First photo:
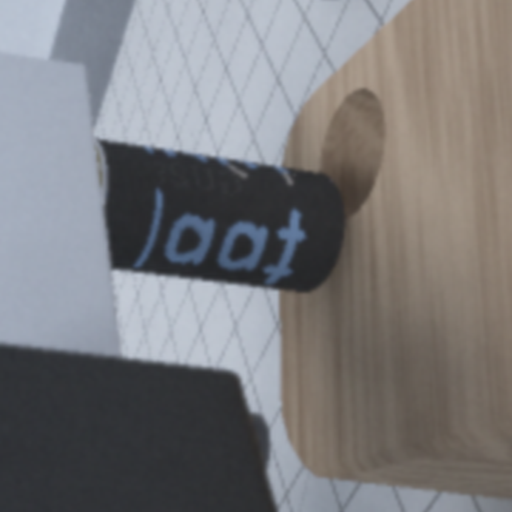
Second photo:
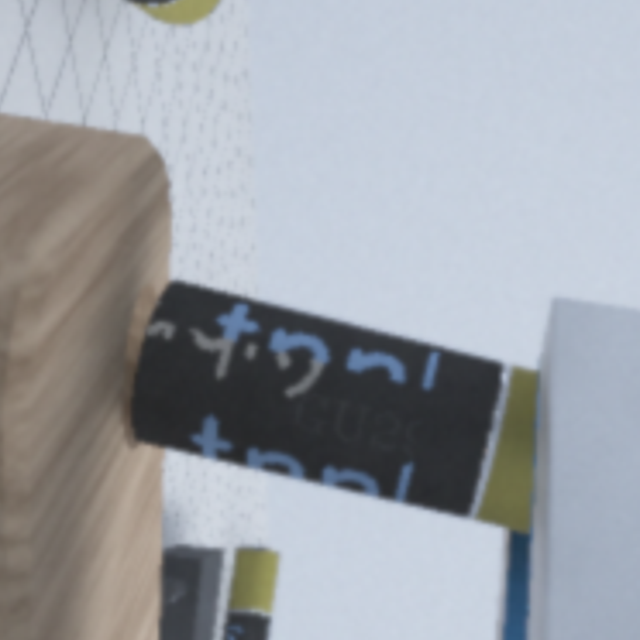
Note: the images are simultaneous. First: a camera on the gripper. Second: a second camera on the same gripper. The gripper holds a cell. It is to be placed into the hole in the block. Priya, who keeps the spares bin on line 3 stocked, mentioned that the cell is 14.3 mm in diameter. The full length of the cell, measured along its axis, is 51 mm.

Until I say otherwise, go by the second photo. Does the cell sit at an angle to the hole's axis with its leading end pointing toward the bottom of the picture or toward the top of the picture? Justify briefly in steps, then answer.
Leading end at (153, 360)
30 mm back along its center line: (497, 443)
If it were straight, that would be at (504, 406)
The difference has a component of 38.0 px toward the bottom of the picture
At about 11.28 px/mm, that's 38.0 / 11.28 = 3.4 mm
Its back end leans asin(3.4 / 30) = 7° that way, so its leading end points toward the top of the picture
Answer: up

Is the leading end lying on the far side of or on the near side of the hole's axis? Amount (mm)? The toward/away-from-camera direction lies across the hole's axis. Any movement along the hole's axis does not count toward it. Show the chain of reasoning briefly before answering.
The second photo: leading end at (153, 360), hole at (141, 367)
The first photo: leading end at (311, 232), hole at (350, 154)
Let g be the gap along the axis, d the offset away from the second photo's camera, and s the offset downward in the second photo
s ≈ -0.7 mm
In the second photo it looks 0.9 mm out along the axis: 0.98 g + 0.18 d = 0.9
In the first photo it looks 9.8 mm across the axis (down is positive): -1.0 d - 0.07 s = 9.8
Solving: g = 2.7 mm, d = -9.8 mm
Answer: near side, 9.8 mm

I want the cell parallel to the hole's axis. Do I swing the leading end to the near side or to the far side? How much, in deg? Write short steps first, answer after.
If it were straight, the cell would be seen about 80° from end-on
It's seen about 79° from end-on
Its back end leans 80 - 79 = 1° to the near side, so its leading end points to the far side
Answer: near side, 1°
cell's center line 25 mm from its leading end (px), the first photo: (114, 205)
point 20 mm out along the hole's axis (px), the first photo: (186, 127)
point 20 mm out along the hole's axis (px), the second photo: (361, 395)
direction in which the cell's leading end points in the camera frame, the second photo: [-0.96, -0.23, -0.15]
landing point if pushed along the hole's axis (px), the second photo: (120, 355)
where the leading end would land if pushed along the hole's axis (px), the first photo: (333, 236)
